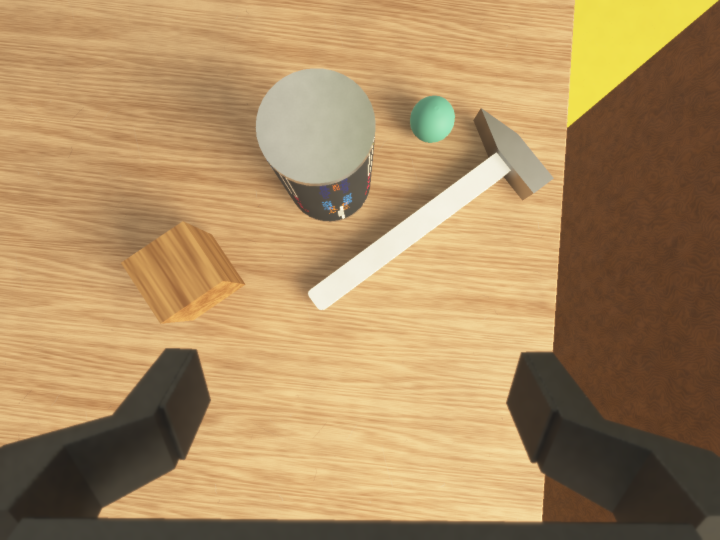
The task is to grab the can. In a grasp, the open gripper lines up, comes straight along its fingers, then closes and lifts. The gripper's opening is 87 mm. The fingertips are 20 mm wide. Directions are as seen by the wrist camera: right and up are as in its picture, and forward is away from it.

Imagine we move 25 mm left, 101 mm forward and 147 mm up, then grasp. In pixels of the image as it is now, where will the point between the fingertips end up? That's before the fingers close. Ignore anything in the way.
(314, 58)

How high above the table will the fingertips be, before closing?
136 mm

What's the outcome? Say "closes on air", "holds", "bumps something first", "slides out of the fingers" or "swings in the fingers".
closes on air
